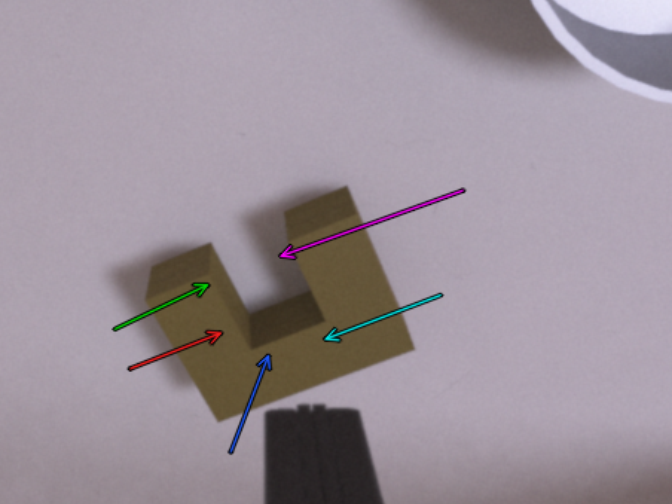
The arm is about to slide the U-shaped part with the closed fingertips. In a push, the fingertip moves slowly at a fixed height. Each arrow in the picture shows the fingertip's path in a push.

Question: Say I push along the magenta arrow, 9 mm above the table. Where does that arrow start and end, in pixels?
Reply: From [463, 190] to [281, 255]

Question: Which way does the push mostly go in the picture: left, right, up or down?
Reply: left

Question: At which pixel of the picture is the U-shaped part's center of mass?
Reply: [284, 314]

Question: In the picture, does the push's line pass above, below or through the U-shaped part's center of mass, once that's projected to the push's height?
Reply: Above it

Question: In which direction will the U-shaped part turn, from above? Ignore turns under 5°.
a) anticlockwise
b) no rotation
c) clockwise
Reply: a
